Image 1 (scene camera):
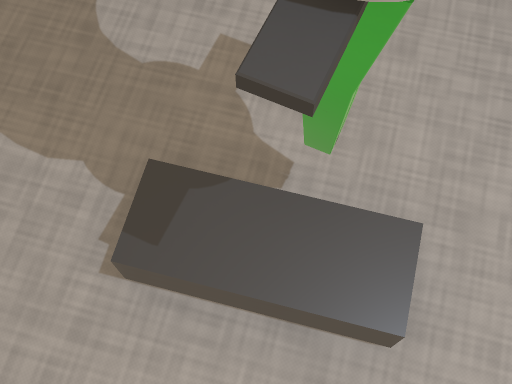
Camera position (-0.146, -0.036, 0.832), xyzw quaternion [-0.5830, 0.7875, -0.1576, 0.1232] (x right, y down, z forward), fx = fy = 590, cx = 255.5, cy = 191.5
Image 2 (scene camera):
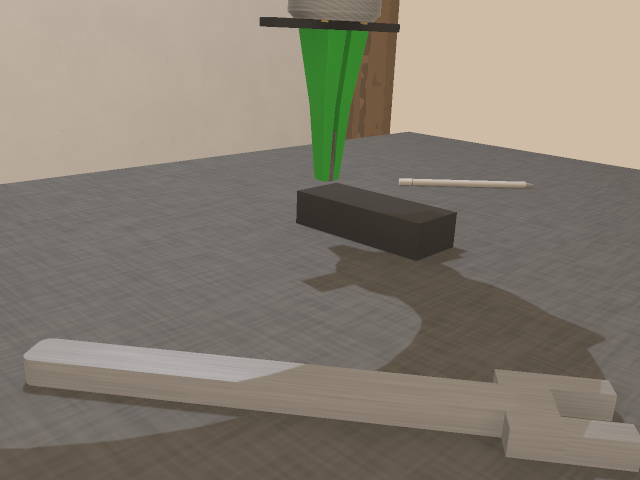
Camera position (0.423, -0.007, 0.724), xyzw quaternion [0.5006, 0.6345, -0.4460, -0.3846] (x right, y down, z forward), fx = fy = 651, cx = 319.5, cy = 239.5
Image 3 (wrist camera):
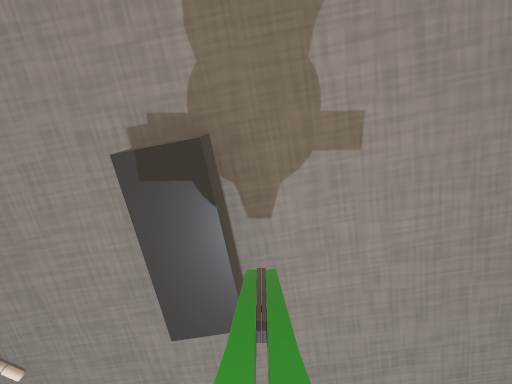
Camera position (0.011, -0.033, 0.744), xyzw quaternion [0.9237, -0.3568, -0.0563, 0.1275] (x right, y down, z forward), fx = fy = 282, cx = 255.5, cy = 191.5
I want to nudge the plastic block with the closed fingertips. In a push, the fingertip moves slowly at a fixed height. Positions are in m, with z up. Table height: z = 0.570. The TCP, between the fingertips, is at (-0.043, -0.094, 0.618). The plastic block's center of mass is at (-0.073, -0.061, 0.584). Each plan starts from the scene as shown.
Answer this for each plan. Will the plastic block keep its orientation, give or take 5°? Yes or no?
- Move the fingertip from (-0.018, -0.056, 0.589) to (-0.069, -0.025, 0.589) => No
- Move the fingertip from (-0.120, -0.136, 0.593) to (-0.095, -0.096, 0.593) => Yes
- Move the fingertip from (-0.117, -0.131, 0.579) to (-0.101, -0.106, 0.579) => Yes
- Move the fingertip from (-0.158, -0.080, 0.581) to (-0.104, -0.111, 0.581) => No
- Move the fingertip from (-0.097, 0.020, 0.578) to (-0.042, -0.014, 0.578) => No
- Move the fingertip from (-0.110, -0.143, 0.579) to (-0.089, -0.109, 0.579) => Yes
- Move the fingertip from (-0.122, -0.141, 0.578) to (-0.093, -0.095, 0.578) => Yes
